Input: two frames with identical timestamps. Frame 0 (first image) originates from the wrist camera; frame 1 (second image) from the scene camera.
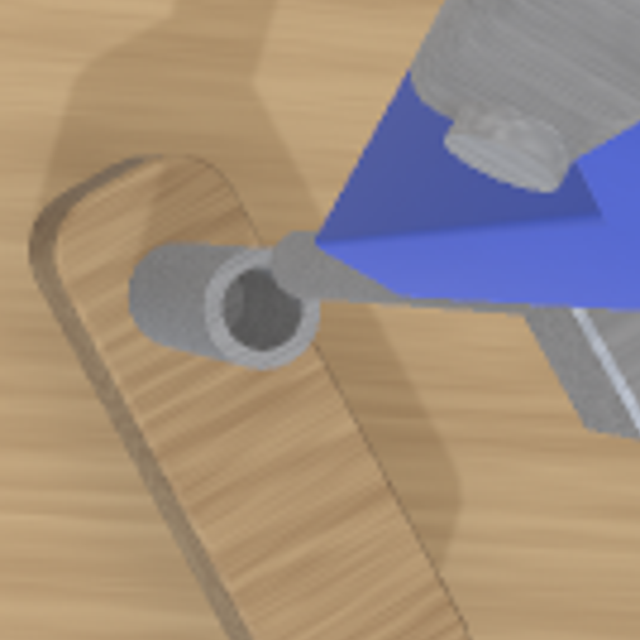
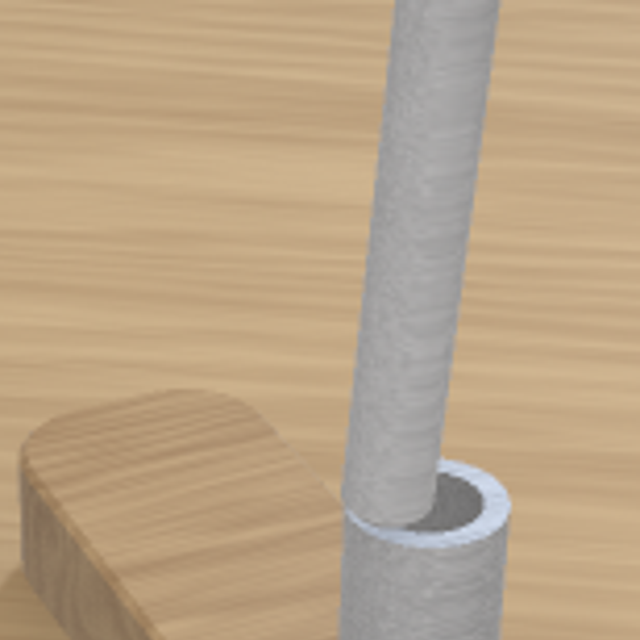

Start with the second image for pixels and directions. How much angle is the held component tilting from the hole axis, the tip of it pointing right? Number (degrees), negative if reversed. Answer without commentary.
-3
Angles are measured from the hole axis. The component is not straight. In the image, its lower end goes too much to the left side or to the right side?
left
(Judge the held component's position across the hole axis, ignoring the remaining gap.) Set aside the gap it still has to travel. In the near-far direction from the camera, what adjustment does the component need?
Move it farther from the camera.
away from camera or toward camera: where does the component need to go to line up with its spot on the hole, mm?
away from camera, 4.8 mm
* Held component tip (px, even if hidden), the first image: (299, 264)
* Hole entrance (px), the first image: (262, 308)
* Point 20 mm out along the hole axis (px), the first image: (353, 323)
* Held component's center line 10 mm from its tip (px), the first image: (338, 265)
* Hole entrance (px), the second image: (427, 501)
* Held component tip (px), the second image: (385, 511)
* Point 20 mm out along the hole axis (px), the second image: (440, 269)
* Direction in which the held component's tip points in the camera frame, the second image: [-0.05, 0.73, 0.68]
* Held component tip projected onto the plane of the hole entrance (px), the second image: (384, 533)
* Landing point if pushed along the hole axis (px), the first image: (290, 263)
